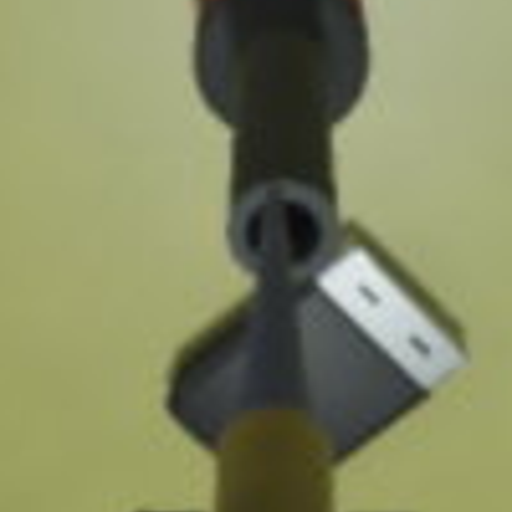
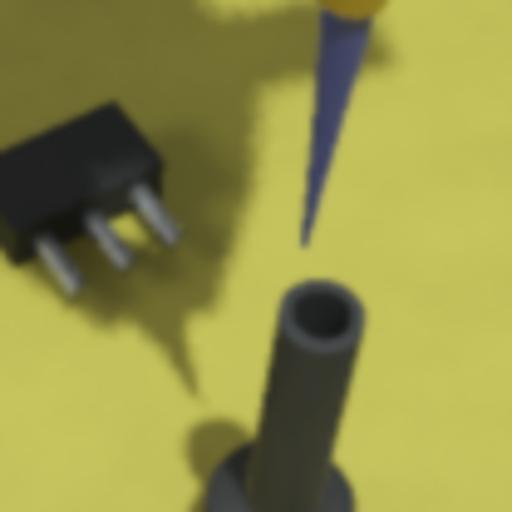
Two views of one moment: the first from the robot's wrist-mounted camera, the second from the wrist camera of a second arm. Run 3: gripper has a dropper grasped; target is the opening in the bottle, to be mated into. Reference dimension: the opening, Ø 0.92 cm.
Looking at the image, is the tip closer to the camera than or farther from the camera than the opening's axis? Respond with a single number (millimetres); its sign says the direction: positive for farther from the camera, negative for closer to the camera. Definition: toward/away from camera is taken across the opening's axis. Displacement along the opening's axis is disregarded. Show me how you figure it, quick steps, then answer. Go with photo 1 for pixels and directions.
Photo 1: tip at (274, 189), opening at (283, 234)
Photo 2: tip at (303, 245), opening at (322, 314)
Let g be the gap along the axis, d the offset away from photo 1's camera, and s the offset to the right in photo 1
s ≈ -1.0 mm
In photo 1 it looks -5.1 mm out along the axis: 0.44 g + 0.9 d + 0.01 s = -5.1
In photo 2 it looks 9.6 mm out along the axis: 0.58 g - 0.73 d + 0.37 s = 9.6
Solving: g = 6.2 mm, d = -8.7 mm
So: -8.7
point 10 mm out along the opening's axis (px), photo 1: (283, 272)
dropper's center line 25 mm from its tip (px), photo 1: (274, 293)
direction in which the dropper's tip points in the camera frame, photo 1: [0.02, -0.42, 0.91]
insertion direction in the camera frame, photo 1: [0.02, -0.42, 0.91]
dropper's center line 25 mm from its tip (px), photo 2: (324, 138)
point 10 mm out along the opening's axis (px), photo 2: (330, 275)
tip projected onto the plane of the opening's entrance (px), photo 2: (299, 269)
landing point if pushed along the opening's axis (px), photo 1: (274, 167)
